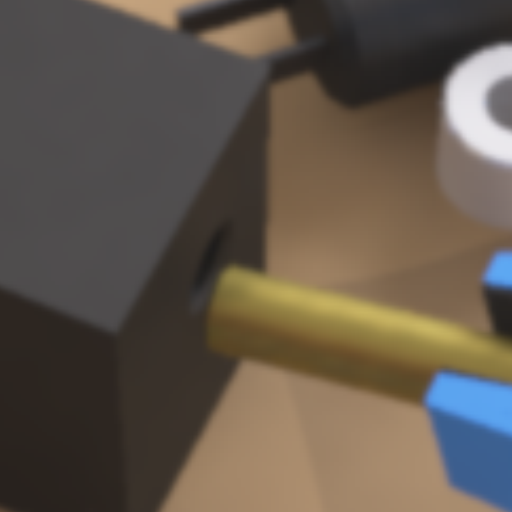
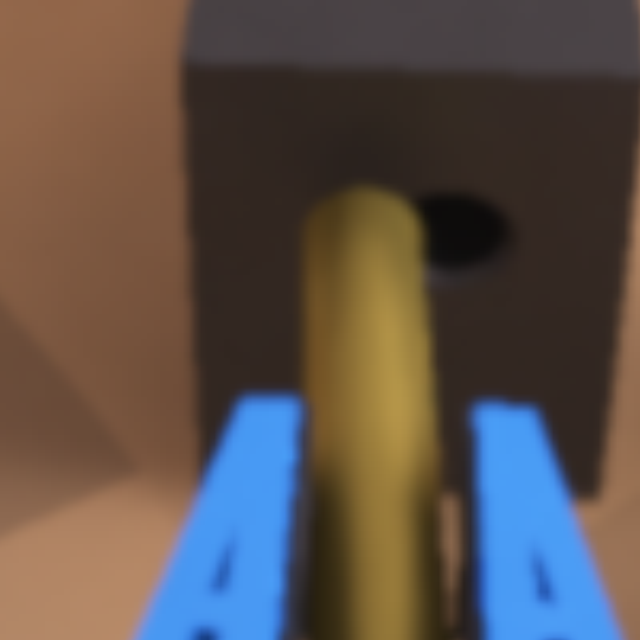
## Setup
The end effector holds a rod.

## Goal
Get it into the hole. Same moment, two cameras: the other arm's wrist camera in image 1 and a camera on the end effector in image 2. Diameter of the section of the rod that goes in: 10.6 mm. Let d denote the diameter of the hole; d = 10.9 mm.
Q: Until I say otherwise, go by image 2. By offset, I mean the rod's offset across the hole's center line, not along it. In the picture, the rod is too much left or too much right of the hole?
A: Too much left

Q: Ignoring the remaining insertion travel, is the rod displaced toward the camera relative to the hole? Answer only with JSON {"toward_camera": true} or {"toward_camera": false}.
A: {"toward_camera": true}

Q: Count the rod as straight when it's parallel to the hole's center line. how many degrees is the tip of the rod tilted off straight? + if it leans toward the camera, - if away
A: -7°

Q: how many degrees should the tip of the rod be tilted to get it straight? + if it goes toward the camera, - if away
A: +7°

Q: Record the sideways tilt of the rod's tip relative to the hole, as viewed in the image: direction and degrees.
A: Left, 4°

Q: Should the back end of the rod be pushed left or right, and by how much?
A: Left, 4°

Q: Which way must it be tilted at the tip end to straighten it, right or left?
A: right
